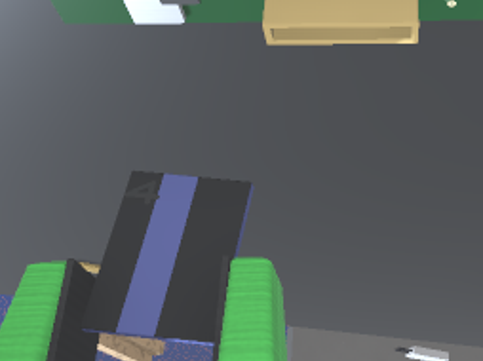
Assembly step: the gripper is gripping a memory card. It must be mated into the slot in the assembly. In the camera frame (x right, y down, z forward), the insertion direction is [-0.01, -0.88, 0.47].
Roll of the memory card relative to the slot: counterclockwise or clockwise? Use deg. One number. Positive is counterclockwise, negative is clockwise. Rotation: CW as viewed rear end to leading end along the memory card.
0

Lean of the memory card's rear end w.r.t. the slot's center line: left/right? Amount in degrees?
Left, 7°

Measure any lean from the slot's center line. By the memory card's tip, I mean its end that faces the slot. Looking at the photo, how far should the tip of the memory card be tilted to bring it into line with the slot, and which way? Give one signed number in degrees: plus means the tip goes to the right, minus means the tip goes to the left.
-7°

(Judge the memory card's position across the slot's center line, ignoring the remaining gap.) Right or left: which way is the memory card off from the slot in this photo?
It's off to the left.

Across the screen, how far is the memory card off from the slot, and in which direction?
24.9 mm to the left

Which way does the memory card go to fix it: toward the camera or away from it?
Toward the camera, 28.4 mm.
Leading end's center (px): (193, 178)
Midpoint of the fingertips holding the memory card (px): (162, 272)
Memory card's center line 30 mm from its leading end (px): (151, 326)
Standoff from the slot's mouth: 17.2 mm
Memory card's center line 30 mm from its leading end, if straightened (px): (172, 327)
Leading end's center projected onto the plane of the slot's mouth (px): (203, 105)
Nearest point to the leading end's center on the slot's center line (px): (339, 113)
